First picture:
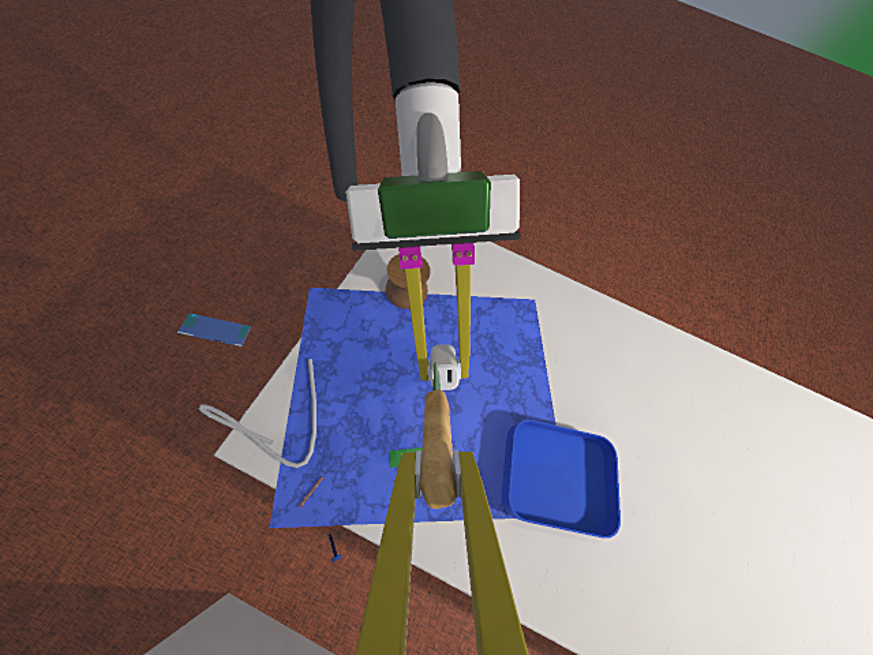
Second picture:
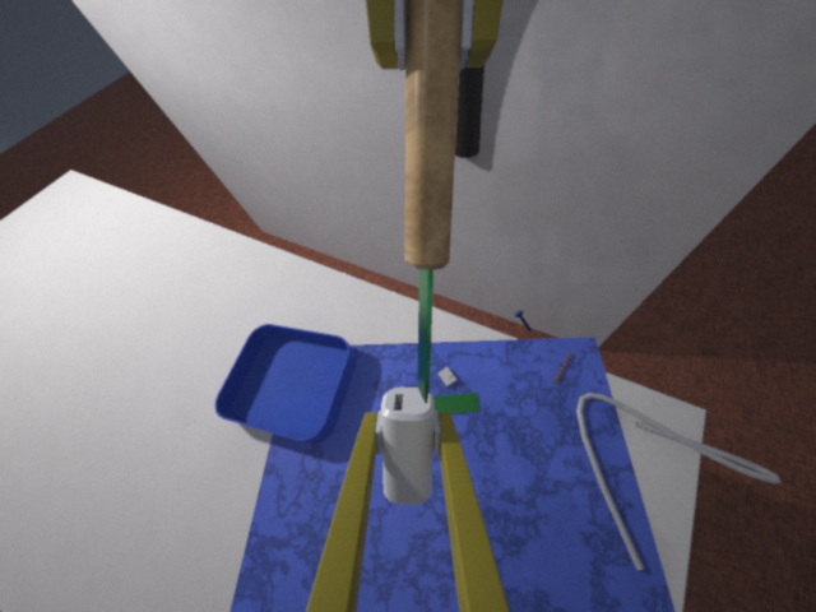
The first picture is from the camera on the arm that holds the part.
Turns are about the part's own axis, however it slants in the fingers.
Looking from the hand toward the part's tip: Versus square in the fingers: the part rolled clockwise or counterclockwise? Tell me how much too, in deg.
counterclockwise, 16°

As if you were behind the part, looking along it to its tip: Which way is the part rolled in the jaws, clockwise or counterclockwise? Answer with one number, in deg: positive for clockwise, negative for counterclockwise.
-16
